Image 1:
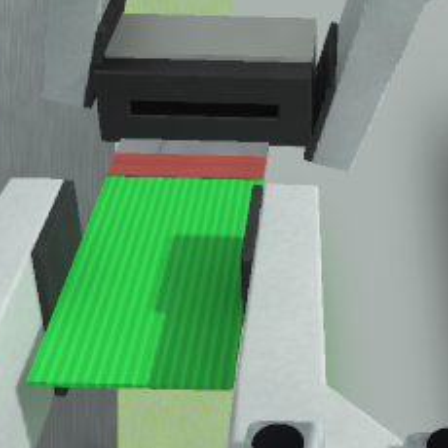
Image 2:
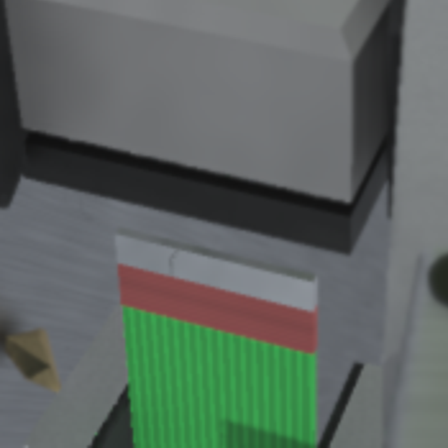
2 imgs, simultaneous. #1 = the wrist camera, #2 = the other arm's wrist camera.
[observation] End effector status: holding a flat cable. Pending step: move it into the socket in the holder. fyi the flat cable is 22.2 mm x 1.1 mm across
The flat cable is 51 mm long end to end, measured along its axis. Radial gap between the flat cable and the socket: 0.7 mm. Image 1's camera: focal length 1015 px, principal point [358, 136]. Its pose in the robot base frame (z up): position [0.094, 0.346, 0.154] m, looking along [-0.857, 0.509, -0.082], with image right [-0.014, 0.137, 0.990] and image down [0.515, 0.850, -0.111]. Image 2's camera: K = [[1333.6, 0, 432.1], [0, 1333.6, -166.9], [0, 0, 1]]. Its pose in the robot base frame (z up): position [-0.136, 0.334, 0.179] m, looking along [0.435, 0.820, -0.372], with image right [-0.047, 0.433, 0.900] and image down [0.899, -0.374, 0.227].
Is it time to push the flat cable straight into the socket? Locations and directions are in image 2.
Yes. It's lined up and straight, so slide it straight in.
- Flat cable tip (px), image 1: [195, 143]
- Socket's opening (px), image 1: [203, 110]
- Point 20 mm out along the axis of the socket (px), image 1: [185, 179]
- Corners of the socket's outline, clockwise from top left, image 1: [129, 101], [277, 105], [277, 119], [130, 115]
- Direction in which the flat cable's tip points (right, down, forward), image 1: [0.00, -0.51, 0.86]
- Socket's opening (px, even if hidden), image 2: [210, 176]
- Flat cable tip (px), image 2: [214, 254]
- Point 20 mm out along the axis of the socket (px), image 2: [217, 324]
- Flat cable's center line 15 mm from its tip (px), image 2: [219, 360]
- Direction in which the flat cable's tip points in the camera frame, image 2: [0.04, -0.90, -0.43]
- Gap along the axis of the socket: 10.2 mm
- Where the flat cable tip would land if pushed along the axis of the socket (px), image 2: [210, 176]
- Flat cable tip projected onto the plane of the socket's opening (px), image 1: [203, 110]
